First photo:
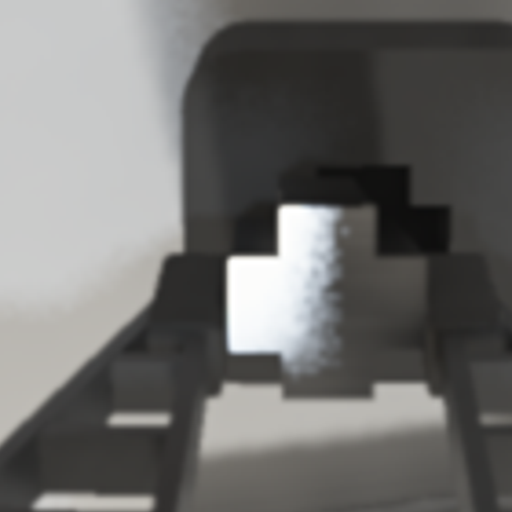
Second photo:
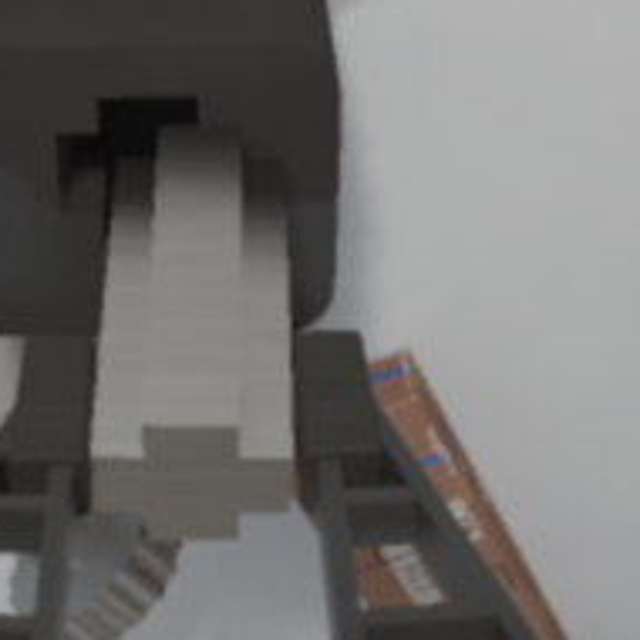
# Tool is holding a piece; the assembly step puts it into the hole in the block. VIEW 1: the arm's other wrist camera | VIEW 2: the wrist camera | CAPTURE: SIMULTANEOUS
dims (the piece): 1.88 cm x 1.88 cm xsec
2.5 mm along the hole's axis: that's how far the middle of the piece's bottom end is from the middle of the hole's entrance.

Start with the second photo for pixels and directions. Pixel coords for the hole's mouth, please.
(149, 174)

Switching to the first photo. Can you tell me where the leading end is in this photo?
(314, 254)

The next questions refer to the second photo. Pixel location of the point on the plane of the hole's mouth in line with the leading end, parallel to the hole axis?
(201, 175)

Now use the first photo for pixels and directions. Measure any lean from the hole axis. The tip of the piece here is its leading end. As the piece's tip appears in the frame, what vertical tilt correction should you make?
Tip tilted up

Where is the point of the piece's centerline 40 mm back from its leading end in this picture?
(327, 300)

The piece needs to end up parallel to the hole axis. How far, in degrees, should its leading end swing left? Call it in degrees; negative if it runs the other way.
-1

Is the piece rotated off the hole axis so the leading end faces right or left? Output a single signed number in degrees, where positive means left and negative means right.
1

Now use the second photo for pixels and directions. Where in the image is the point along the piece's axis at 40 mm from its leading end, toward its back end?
(192, 463)

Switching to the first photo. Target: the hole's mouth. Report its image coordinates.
(363, 251)

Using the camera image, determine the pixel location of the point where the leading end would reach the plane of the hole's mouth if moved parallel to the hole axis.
(314, 249)

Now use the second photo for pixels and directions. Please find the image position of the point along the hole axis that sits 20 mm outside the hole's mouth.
(144, 279)

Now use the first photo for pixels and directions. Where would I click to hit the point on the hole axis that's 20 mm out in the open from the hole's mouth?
(370, 295)

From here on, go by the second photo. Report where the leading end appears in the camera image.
(201, 187)

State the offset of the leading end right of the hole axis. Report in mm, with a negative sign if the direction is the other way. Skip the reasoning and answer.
6

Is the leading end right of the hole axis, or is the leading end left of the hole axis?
Right
